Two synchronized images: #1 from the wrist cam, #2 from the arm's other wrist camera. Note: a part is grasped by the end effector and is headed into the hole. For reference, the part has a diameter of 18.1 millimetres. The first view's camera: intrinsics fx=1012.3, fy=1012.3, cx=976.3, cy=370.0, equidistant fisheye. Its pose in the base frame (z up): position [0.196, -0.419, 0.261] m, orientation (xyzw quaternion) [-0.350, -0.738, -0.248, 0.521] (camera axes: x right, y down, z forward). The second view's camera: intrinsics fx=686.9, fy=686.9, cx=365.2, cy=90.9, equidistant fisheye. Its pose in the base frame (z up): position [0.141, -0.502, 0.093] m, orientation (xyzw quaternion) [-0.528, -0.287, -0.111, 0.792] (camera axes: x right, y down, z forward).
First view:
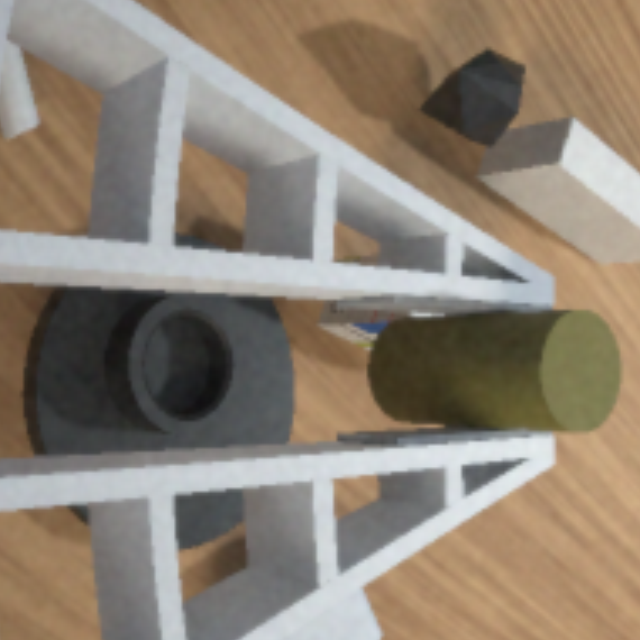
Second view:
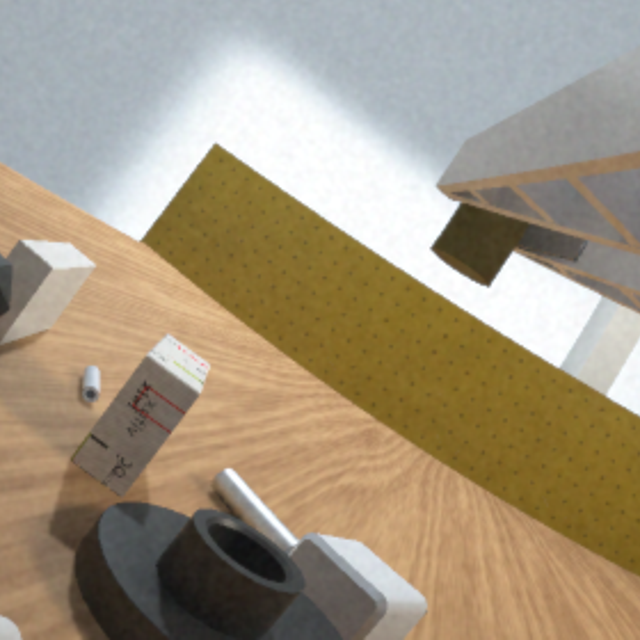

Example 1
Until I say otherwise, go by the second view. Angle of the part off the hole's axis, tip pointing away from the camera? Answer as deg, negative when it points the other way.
-0.2

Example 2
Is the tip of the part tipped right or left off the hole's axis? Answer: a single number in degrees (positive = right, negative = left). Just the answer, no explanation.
-0.1

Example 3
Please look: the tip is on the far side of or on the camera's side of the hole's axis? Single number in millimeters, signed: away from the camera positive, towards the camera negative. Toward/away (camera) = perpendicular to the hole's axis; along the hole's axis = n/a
0.8

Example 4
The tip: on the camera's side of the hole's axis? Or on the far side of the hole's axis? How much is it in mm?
far side, 0.8 mm

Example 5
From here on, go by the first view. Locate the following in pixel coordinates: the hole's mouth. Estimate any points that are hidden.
(188, 365)

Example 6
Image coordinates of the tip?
(408, 370)

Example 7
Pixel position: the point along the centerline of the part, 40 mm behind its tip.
(574, 371)

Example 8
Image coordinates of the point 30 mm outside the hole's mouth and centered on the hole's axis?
(246, 364)

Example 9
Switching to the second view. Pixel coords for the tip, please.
(459, 267)

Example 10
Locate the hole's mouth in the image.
(249, 549)

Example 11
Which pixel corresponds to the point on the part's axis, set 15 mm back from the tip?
(492, 218)

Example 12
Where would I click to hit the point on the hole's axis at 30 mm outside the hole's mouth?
(319, 460)

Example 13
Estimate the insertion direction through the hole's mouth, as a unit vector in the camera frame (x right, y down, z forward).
[-0.57, 0.77, -0.28]

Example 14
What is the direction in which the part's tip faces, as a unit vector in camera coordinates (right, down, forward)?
[-0.57, 0.77, -0.28]

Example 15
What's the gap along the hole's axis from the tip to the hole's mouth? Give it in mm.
89.1 mm

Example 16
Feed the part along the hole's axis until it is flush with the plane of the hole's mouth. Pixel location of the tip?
(253, 550)

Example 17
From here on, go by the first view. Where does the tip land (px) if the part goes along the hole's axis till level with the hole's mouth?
(189, 369)
